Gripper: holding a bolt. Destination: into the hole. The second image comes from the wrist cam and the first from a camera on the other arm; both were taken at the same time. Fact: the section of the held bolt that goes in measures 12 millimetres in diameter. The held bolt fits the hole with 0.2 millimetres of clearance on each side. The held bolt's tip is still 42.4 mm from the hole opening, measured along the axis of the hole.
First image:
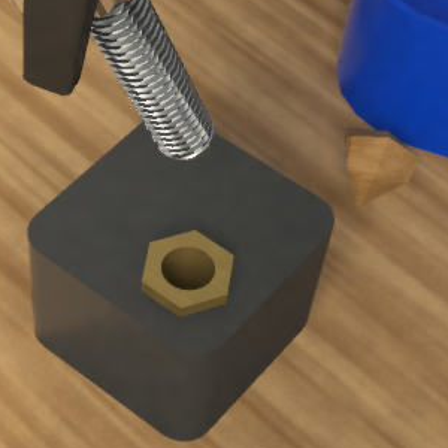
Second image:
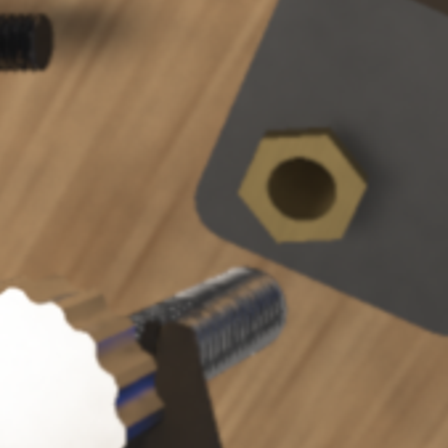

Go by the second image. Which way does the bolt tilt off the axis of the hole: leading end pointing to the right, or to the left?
right

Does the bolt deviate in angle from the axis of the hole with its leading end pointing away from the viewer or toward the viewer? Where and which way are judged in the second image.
away

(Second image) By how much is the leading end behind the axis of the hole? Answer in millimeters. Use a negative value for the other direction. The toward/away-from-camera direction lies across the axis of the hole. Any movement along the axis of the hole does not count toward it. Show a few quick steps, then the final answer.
The second image: leading end at (250, 307), hole at (301, 189)
The first image: leading end at (186, 136), hole at (188, 268)
Let g be the gap along the axis, d the offset away from the second image's camera, and s the offset to the right in the second image
s ≈ -1.3 mm
In the second image it looks 17.9 mm out along the axis: 0.49 g + 0.87 d = 17.9
In the first image it looks 25.9 mm out along the axis: 0.6 g - 0.38 d + 0.7 s = 25.9
Solving: g = 42.5 mm, d = -3.4 mm
Final answer: -3.4

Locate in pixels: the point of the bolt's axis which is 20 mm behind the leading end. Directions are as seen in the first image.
(153, 76)

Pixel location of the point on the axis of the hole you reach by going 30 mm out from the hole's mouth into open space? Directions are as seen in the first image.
(198, 180)

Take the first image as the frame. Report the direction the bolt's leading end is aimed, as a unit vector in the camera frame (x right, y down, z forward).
[0.37, 0.40, 0.84]

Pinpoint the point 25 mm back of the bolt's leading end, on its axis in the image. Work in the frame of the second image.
(169, 348)

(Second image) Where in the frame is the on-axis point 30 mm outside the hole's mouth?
(269, 282)

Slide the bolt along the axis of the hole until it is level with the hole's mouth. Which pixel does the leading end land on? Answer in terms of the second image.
(300, 171)

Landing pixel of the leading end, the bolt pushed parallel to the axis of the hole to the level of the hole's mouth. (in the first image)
(173, 265)

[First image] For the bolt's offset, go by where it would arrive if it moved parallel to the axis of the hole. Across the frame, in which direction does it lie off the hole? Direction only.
left

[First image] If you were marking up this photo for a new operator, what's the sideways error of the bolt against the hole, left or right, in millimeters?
Left, 3.4 mm
